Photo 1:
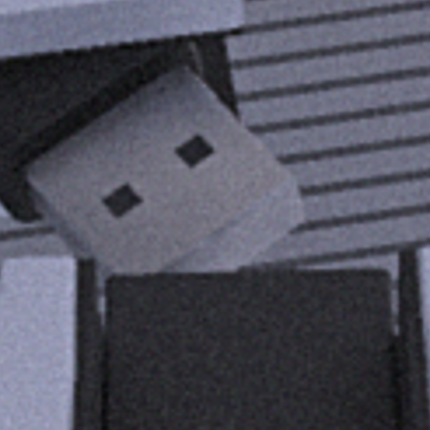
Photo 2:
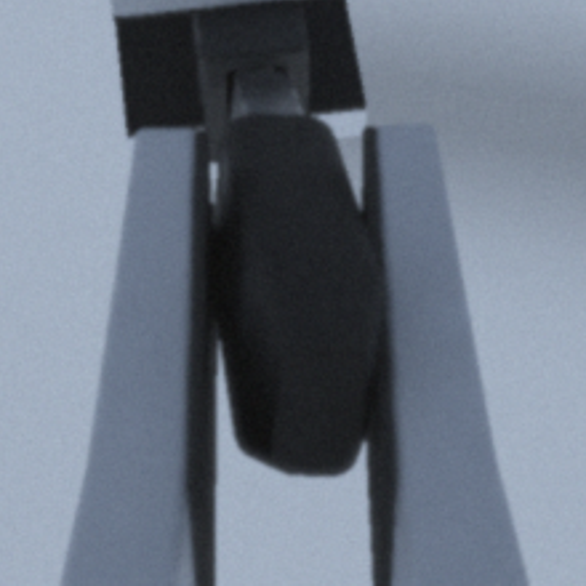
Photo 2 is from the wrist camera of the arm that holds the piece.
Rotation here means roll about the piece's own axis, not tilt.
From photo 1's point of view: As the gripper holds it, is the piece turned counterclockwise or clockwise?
Counterclockwise
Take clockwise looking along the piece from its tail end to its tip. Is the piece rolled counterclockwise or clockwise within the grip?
Clockwise
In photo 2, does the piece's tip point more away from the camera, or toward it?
Away
